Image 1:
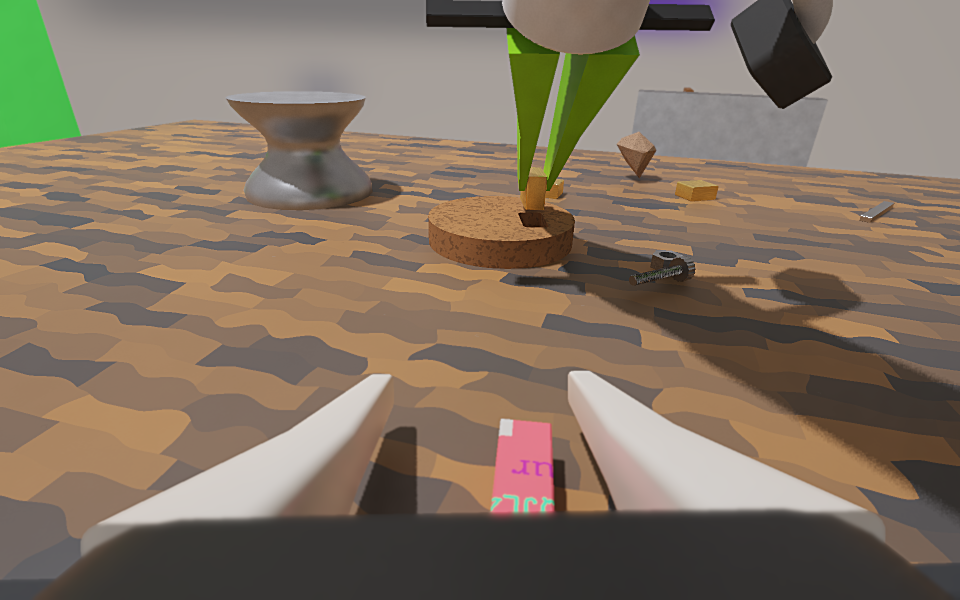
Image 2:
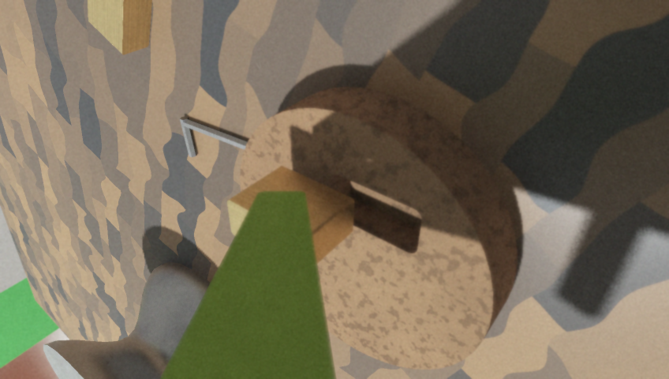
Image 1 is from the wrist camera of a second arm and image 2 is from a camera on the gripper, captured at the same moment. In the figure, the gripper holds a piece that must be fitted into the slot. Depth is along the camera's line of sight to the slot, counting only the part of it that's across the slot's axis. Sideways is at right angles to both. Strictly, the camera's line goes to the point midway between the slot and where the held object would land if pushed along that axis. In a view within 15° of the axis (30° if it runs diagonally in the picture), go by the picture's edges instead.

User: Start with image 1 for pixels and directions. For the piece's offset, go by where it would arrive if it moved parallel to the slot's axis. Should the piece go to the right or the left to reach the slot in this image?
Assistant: The right
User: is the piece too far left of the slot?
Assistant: yes
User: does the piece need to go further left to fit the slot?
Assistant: no
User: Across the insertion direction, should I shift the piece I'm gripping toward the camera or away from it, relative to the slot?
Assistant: I should shift it toward the camera.
